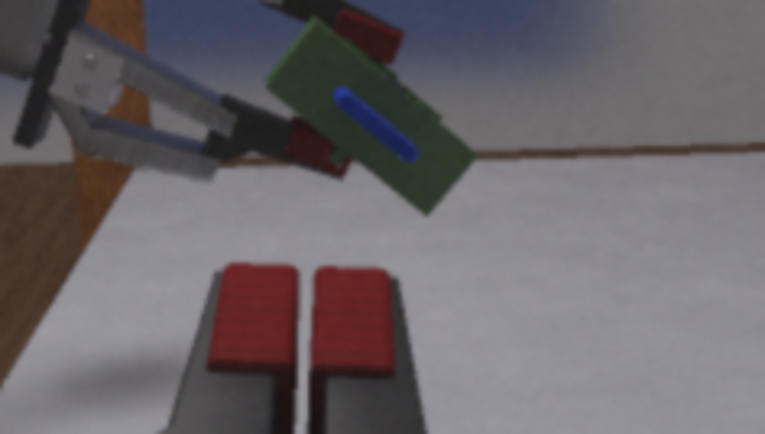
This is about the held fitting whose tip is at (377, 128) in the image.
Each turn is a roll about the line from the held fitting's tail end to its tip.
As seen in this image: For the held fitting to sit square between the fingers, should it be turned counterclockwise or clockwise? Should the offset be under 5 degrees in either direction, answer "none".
Counterclockwise
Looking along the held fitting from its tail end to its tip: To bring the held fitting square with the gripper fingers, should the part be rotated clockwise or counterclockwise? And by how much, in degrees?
17 degrees clockwise
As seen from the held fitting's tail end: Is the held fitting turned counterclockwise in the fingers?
Yes
